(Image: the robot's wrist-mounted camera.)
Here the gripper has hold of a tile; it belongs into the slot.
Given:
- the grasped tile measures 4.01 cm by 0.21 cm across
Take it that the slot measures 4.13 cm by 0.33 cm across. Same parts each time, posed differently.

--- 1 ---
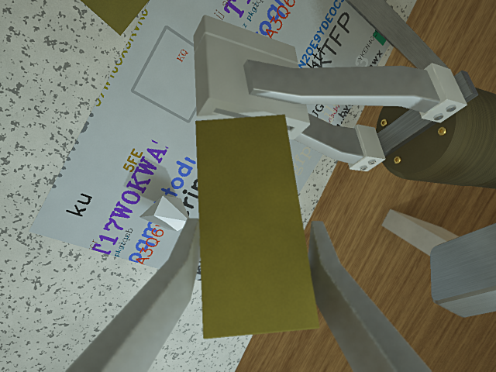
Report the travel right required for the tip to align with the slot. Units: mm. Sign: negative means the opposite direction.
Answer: 7

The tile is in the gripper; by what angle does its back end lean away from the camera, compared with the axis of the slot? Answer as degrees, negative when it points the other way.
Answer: 0

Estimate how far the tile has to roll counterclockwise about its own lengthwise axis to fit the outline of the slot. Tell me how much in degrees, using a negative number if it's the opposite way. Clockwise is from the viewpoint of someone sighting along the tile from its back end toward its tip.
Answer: -28

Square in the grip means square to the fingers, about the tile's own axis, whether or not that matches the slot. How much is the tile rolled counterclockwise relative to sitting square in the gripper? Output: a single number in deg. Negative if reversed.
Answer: 0
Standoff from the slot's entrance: 3 mm

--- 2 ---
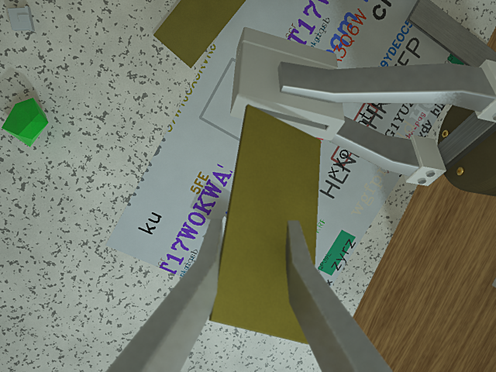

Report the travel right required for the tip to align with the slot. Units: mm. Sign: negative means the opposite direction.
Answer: 1

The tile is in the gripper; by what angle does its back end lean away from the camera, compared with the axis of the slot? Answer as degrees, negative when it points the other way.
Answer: 4

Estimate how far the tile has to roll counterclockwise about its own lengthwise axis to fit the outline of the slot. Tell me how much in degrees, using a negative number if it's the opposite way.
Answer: 14

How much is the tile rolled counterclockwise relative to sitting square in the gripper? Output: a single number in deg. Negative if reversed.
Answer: -30
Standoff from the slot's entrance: 8 mm

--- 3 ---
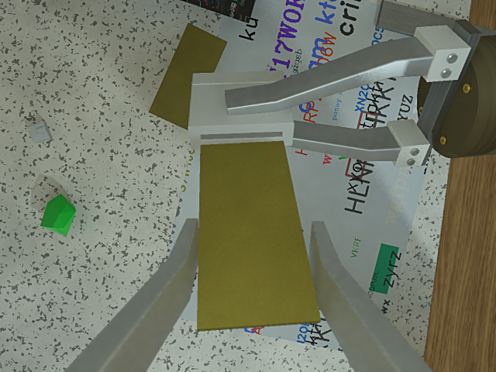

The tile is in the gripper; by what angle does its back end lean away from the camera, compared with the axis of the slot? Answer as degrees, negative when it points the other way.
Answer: 0

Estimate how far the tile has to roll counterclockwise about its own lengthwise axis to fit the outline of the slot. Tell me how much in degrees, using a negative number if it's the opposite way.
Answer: 0

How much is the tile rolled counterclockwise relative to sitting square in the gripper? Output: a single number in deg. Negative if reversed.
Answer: 0
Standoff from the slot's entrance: 11 mm

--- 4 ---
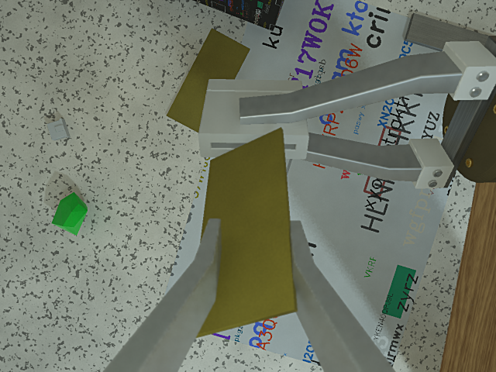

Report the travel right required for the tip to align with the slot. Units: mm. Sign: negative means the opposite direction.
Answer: 4

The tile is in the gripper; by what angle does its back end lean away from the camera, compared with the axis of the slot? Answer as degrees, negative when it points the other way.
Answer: 0

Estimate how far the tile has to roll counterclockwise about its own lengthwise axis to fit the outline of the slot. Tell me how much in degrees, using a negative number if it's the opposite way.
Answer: -31

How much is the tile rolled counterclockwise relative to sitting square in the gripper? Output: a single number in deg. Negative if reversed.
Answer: 31
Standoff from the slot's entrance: 1 mm

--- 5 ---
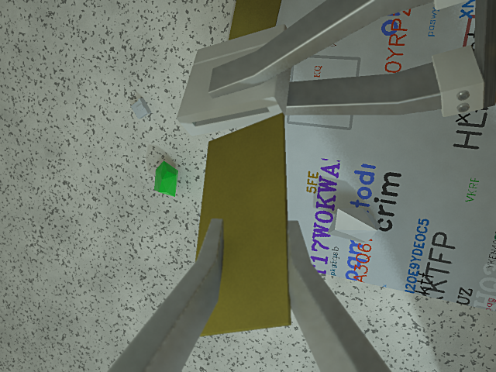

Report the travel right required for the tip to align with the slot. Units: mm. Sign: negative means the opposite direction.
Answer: -8

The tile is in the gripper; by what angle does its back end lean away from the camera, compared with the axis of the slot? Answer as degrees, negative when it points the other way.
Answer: -4

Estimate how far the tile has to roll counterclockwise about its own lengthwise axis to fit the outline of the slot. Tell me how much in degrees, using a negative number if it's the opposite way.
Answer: -7

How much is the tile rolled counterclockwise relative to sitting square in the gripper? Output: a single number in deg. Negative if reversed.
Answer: 31
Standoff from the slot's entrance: 9 mm

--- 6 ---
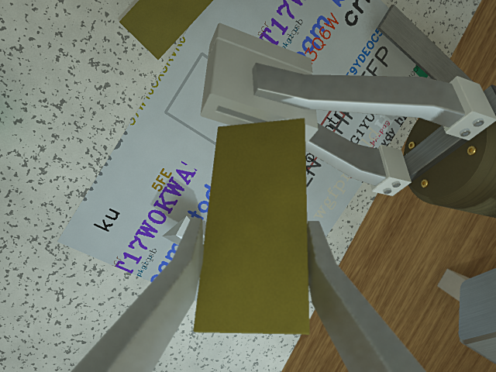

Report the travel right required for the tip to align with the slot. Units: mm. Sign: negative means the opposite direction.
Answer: 0

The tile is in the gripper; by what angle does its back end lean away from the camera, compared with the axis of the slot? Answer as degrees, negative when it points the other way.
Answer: 4

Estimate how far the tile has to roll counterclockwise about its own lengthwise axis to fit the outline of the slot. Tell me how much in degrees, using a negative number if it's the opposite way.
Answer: -35

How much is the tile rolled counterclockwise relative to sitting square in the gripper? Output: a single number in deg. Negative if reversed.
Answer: 12
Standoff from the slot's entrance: 1 mm
